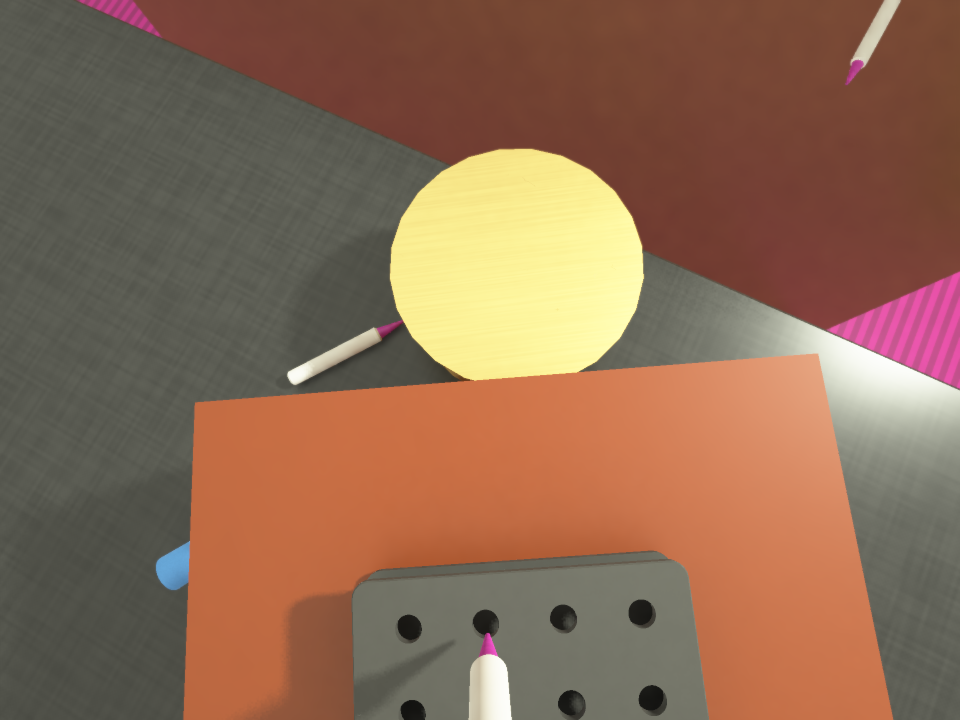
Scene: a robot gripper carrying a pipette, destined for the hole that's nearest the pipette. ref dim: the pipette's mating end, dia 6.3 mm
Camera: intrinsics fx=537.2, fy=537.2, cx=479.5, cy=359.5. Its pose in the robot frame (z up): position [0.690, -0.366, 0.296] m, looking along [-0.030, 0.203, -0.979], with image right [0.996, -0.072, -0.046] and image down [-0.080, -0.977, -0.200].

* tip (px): (487, 635)
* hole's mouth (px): (485, 624)
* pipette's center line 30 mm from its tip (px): (489, 710)
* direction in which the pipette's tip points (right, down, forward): [0.00, 0.00, 1.00]
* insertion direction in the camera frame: [0.05, 0.20, 0.98]
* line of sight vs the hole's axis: 14.8 degrees
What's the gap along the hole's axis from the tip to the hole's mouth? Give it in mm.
Hard to tell when looking along the axis: probably 3 to 20 mm. A look from the side would settle it.
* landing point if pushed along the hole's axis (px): (488, 627)
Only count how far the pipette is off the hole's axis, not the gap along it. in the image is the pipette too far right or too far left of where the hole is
too far right
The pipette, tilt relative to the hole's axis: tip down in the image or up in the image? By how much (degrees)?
up, 11.6 degrees
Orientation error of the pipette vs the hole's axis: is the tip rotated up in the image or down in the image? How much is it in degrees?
up, 11.6 degrees
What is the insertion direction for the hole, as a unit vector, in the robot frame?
[0.00, 0.00, -1.00]
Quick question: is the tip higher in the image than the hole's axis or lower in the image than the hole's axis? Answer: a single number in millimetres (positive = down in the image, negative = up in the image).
0.8
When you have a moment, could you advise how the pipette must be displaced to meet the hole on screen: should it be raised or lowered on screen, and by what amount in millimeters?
Raised, 0.8 mm
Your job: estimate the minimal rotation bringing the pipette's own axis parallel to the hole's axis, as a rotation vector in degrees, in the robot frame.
[-12, -2, 0]
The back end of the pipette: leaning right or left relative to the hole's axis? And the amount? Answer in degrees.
right, 2.6 degrees
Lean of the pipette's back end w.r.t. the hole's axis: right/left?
right
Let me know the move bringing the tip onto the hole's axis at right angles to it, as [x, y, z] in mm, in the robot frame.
[-0.7, 0.9, 0.0]
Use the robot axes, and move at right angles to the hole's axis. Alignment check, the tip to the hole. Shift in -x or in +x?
-x
